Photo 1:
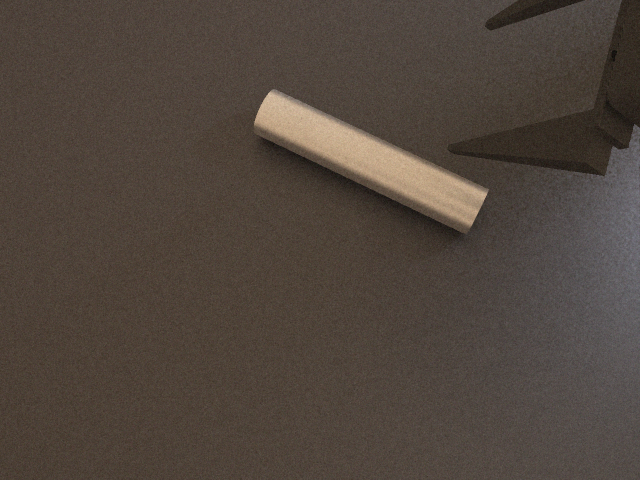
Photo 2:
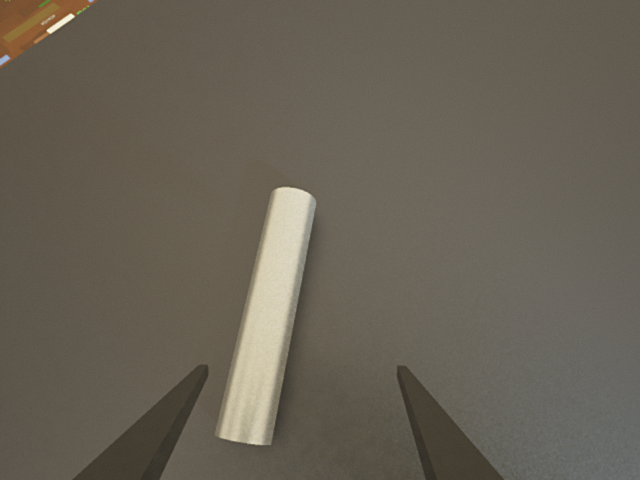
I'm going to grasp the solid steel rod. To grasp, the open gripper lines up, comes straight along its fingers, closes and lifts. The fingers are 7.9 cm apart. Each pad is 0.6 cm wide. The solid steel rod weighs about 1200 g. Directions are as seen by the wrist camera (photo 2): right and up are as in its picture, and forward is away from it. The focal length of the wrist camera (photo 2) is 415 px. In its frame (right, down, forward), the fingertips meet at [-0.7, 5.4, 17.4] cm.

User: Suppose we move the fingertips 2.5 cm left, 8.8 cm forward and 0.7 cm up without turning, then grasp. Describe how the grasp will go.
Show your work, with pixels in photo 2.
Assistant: Open fingertips: [207, 314] and [332, 314]
Their height above the table: 3.1 cm
Way in: clear.
The fingers overlap it by 0.5 cm from their tips.
They meet a corner or a slope.
That's too steep for friction to hold.
Answer: It slips out of the fingers as they lift.

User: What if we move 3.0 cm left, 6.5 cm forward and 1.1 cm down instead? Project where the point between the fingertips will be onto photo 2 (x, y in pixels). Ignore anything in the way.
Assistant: [254, 353]
